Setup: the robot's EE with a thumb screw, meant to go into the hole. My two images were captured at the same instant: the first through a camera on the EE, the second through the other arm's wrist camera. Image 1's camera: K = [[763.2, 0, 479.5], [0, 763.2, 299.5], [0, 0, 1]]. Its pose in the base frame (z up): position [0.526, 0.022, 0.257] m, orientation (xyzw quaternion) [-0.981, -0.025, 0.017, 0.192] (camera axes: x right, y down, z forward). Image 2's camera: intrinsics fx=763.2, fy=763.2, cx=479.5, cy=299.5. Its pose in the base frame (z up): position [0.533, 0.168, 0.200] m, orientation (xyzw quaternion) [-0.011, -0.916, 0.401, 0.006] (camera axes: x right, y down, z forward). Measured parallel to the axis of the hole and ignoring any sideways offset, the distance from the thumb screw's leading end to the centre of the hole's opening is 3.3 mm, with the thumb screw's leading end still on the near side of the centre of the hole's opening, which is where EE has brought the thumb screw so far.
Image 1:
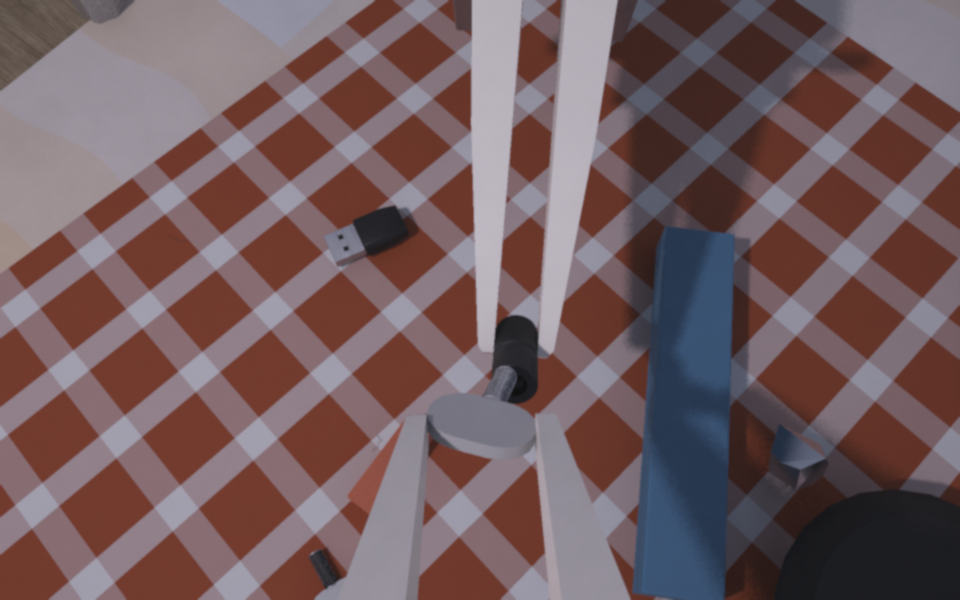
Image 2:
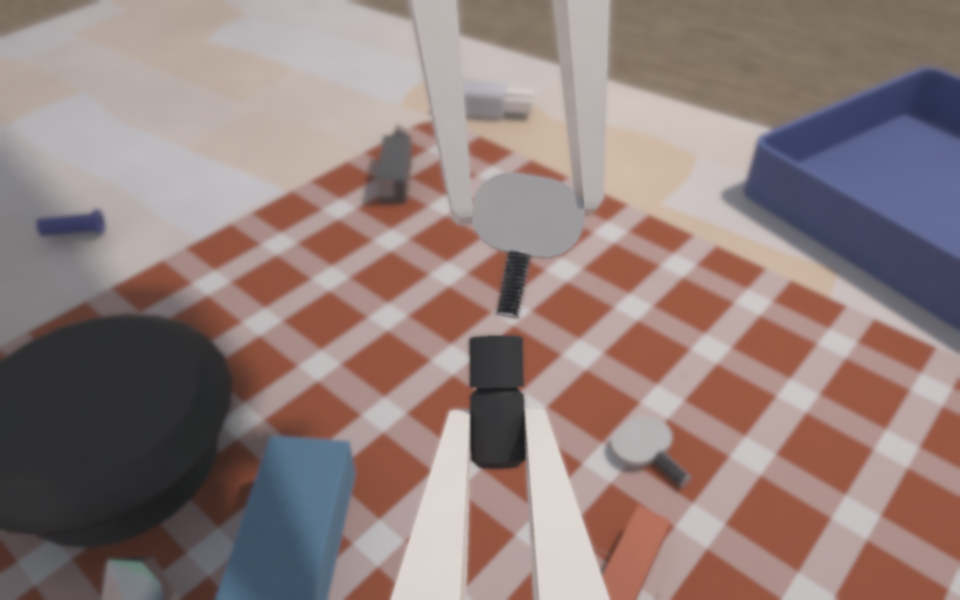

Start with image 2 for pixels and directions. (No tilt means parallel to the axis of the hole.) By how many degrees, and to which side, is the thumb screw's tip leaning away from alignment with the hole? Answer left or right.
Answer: 12.7 degrees, left

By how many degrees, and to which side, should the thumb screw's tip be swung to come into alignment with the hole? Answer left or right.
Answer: 12.7 degrees, right

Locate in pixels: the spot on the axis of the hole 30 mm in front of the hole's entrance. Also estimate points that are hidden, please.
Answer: [492, 180]

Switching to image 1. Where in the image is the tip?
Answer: [505, 375]

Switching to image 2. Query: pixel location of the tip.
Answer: [506, 316]

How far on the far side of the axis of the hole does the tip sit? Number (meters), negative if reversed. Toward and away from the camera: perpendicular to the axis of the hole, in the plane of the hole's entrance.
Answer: -0.0044

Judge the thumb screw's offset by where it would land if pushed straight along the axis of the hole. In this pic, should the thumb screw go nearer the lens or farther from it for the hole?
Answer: Farther

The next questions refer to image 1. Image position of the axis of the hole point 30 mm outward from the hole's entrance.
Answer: [511, 477]

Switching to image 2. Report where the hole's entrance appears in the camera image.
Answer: [495, 336]

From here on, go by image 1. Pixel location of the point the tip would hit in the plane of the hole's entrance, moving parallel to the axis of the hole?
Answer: [506, 367]

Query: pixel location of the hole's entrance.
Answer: [514, 385]

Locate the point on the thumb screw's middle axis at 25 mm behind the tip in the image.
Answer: [472, 443]

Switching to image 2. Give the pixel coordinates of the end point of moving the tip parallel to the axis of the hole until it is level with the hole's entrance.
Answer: [507, 334]

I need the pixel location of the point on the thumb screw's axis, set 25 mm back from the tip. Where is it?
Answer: [533, 184]

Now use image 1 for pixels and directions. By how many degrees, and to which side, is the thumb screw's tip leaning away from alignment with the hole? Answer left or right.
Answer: 12.7 degrees, right

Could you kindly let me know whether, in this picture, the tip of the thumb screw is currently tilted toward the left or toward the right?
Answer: The tip is tilted toward the right.
